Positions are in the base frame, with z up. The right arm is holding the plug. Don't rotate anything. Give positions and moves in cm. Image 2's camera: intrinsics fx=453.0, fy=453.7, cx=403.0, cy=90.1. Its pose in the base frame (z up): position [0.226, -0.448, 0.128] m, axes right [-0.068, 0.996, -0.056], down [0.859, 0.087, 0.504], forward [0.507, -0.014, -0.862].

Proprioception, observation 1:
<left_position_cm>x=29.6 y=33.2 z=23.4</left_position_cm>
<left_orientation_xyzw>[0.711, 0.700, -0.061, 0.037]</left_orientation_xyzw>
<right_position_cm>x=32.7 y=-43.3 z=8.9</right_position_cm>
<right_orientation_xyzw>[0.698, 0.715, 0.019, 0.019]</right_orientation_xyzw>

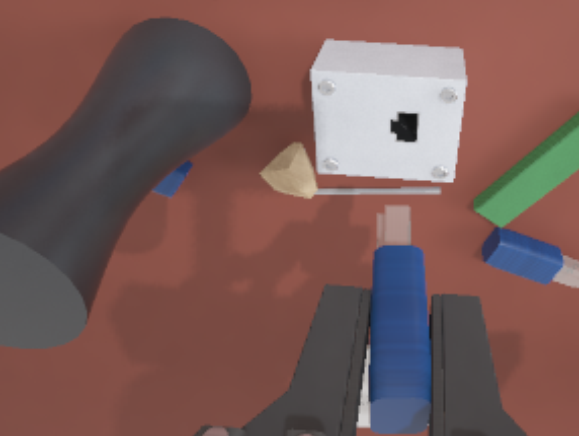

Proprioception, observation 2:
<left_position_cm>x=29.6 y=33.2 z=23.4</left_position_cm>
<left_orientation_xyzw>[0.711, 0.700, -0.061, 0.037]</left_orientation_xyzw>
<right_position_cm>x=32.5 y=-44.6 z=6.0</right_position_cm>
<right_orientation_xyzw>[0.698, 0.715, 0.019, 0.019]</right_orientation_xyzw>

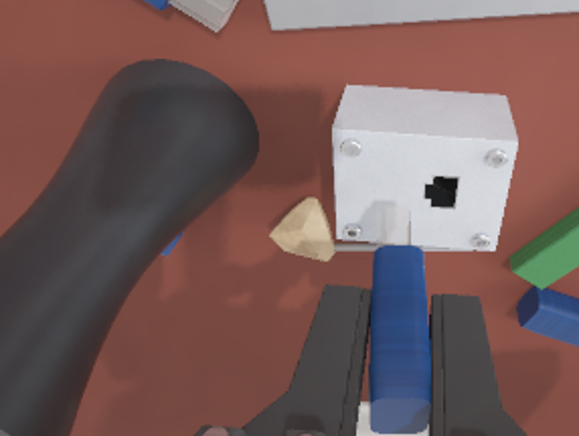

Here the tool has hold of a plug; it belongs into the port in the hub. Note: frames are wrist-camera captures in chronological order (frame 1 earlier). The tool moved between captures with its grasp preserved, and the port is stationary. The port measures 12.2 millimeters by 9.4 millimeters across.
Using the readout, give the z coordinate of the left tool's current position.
23.4

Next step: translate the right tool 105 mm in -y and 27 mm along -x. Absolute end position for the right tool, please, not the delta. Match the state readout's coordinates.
x=29.8 y=-55.1 z=6.0

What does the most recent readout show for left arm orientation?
[0.711, 0.700, -0.061, 0.037]
